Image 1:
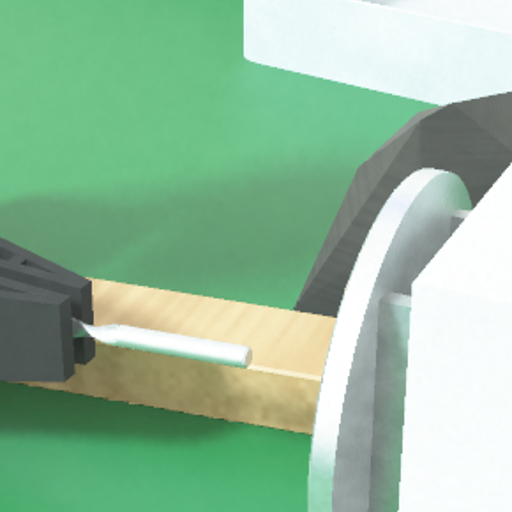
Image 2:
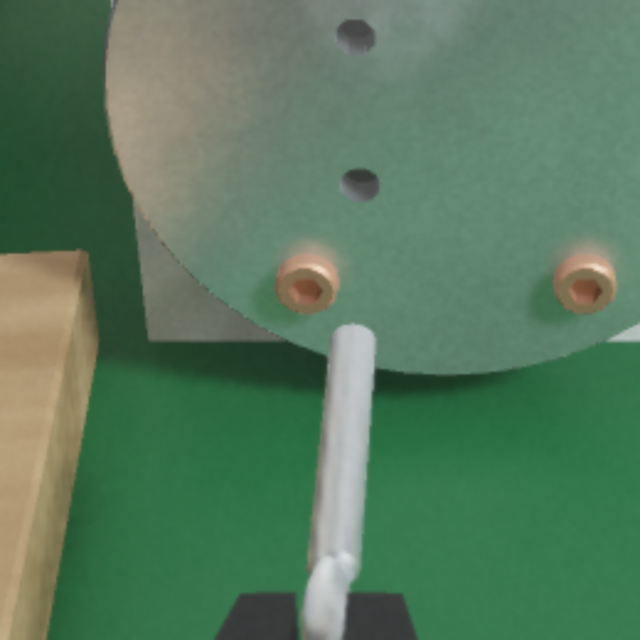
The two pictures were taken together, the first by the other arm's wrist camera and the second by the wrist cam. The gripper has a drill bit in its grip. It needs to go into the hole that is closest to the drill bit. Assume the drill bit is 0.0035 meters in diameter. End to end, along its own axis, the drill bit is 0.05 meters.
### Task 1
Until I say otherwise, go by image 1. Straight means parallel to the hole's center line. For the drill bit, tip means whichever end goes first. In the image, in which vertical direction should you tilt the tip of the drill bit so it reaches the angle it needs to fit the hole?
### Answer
Down

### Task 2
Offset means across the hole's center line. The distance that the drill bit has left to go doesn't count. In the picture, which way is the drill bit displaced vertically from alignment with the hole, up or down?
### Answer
Up

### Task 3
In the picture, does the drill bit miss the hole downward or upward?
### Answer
It misses upward in the picture.

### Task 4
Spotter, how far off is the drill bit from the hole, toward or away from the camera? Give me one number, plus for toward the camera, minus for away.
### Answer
+2.1 mm

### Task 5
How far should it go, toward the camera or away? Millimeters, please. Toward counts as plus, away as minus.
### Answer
-2.1 mm

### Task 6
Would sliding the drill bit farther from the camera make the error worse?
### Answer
No
